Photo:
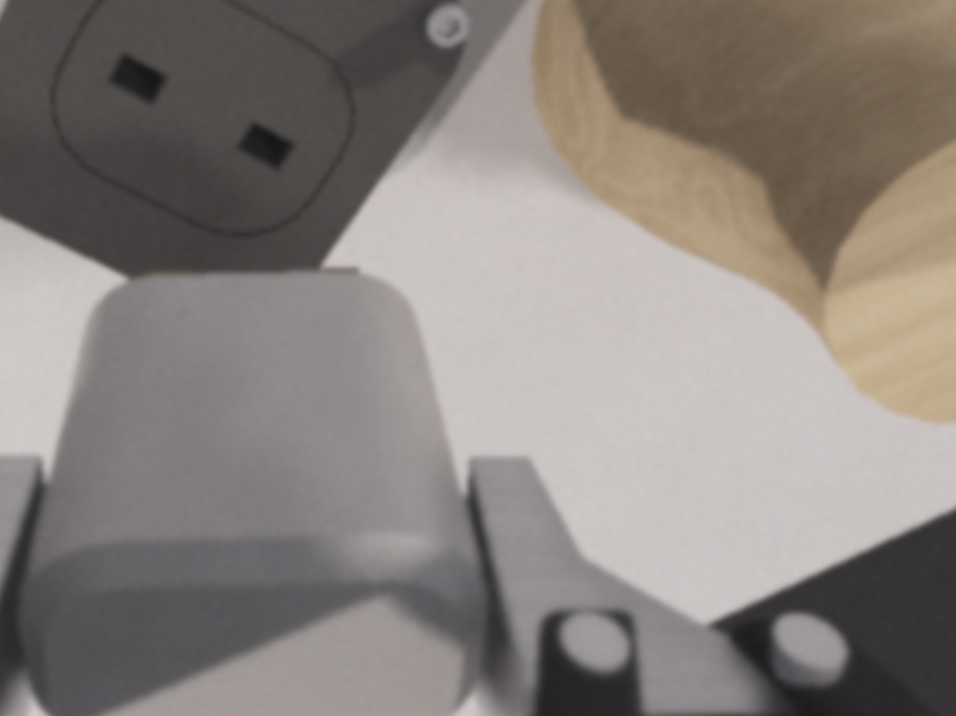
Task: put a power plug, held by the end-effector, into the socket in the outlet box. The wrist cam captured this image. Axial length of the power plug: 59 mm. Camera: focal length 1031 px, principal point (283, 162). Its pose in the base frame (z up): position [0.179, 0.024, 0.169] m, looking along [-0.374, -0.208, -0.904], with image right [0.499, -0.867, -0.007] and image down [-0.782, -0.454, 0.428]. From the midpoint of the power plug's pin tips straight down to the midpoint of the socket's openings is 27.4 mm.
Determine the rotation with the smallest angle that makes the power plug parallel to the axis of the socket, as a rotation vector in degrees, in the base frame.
[-3, 0, 0]
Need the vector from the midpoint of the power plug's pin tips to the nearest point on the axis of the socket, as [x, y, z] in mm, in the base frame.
[6.7, 13.4, 0.0]
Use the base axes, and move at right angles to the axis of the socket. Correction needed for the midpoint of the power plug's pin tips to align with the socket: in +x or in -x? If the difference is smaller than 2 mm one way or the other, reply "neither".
+x
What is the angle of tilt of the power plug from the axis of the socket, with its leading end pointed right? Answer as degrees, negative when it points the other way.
-2
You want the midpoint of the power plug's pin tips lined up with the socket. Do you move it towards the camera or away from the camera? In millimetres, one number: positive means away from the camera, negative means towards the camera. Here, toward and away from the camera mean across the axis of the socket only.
-11.2
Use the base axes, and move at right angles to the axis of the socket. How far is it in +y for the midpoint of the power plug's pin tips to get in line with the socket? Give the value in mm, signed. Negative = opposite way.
+13.4
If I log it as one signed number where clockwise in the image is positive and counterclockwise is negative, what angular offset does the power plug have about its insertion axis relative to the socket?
-30°
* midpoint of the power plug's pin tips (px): (251, 279)
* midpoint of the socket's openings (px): (202, 113)
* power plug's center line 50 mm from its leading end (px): (255, 586)
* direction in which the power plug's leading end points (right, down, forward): [-0.03, -0.45, 0.89]
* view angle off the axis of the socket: 23°
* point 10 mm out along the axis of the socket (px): (197, 140)
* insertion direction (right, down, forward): [0.01, -0.43, 0.90]
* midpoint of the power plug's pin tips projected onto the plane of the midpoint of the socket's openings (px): (257, 187)
